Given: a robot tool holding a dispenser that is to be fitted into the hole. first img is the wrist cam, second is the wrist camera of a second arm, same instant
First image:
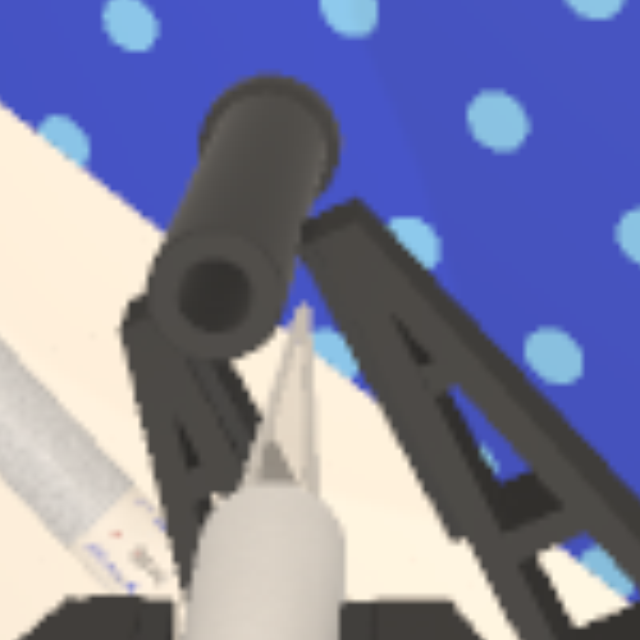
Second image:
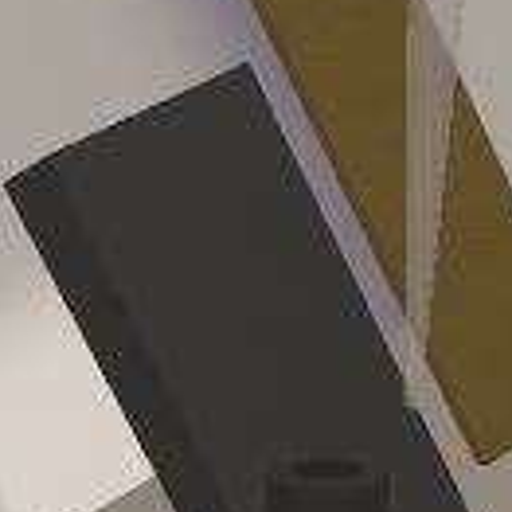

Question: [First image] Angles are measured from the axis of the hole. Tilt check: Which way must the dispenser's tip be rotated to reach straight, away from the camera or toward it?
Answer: The tip must be rotated 2° toward the camera.
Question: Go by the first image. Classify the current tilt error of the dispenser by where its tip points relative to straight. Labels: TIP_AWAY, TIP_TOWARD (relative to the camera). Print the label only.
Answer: TIP_AWAY
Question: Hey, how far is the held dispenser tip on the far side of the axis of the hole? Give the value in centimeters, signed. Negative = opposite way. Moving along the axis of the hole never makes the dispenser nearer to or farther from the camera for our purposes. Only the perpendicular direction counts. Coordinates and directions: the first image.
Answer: -0.3
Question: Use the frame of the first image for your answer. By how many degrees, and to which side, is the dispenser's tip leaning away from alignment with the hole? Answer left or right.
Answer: 2 degrees, left
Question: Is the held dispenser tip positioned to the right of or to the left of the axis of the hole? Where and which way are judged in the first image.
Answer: right
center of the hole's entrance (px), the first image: (214, 296)
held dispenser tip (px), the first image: (303, 311)
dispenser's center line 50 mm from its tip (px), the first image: (276, 527)
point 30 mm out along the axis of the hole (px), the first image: (172, 410)
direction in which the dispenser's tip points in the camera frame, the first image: [0.00, -0.24, 0.97]
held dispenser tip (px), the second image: (412, 406)
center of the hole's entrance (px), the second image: (327, 469)
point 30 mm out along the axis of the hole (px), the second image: (329, 152)
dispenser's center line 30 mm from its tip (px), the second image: (430, 78)
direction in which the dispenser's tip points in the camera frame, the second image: [-0.06, 0.99, 0.16]
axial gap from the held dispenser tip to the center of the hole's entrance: 0.7 cm
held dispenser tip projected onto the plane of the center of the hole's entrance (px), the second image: (410, 478)
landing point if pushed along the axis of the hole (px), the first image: (308, 288)
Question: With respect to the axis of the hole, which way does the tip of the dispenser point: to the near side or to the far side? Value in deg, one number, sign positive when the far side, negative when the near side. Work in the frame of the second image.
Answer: 0
